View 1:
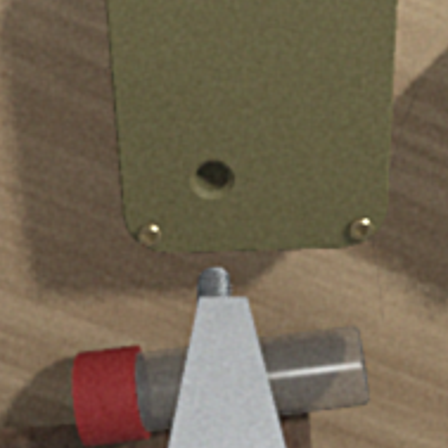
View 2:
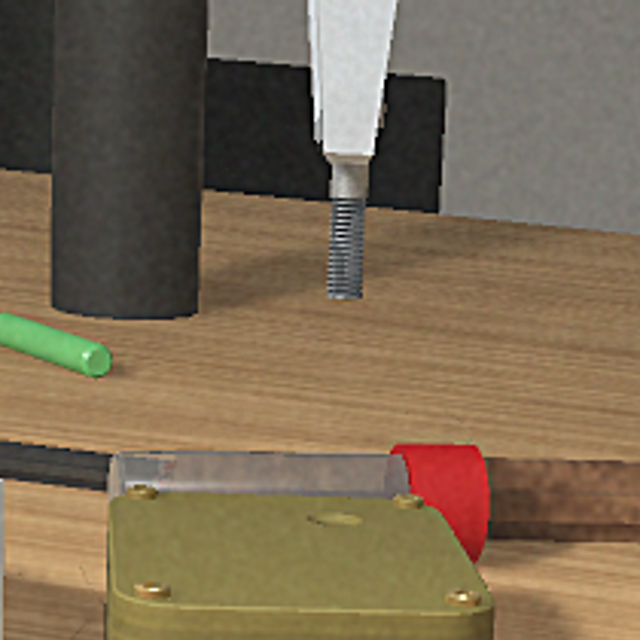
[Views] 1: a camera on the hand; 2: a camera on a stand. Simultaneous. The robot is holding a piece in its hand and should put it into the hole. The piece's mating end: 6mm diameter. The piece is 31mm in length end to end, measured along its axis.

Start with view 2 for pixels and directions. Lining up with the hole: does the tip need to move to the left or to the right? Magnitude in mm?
0 mm
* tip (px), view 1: (213, 280)
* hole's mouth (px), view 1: (212, 179)
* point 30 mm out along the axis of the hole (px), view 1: (212, 260)
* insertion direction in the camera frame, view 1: [0.00, -0.47, 0.88]
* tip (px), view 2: (344, 297)
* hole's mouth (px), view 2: (334, 519)
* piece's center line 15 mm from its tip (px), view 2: (348, 202)
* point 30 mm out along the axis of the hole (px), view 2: (343, 337)
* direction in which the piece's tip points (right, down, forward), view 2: [-0.07, 0.95, 0.29]
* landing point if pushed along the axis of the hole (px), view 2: (333, 519)
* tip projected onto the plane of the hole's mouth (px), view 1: (212, 179)
